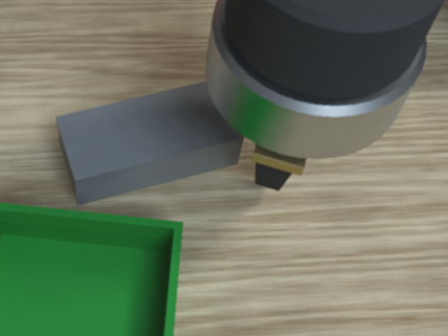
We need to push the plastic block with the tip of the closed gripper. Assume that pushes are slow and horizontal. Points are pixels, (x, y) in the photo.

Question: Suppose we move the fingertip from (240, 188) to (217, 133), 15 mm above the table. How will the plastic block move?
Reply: It slides, and turns counterclockwise by about 20° (seen from above).
